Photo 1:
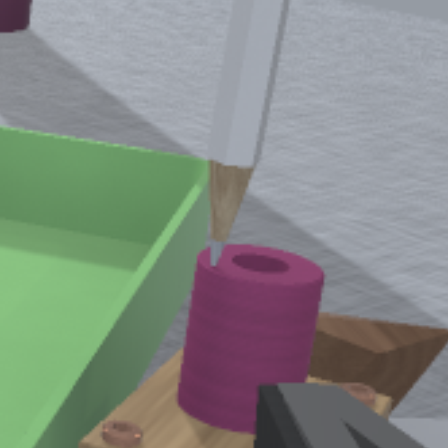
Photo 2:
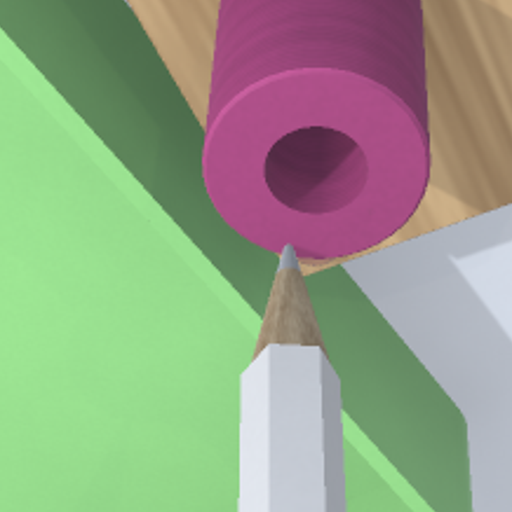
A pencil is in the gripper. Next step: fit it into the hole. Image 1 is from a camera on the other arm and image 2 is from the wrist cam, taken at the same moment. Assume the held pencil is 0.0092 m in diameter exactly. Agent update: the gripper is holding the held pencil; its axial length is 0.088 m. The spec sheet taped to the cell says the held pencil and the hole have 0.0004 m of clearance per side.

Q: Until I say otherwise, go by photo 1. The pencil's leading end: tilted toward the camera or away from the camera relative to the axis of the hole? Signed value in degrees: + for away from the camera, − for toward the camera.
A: 1

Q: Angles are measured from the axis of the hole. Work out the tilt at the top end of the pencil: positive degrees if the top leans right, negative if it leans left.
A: +2°

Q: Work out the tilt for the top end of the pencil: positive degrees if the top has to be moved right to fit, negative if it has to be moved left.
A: -2°

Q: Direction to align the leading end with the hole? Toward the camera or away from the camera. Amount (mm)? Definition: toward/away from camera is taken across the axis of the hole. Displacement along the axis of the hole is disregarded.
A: 5.4 mm away

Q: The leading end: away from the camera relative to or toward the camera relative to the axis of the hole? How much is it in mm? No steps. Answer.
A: 5.4 mm toward
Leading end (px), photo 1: (213,264)
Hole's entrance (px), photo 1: (260,263)
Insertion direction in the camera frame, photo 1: [-0.07, 0.95, 0.31]
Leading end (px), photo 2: (288,248)
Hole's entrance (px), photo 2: (316,171)
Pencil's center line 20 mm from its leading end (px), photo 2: (290,385)
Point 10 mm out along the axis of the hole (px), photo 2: (314,236)
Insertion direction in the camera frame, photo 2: [0.04, -0.76, 0.65]
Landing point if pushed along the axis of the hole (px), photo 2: (288,247)
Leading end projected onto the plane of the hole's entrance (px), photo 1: (213,265)

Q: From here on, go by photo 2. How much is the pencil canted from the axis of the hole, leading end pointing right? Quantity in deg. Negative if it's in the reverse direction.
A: -2

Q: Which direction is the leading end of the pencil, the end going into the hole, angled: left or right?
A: left
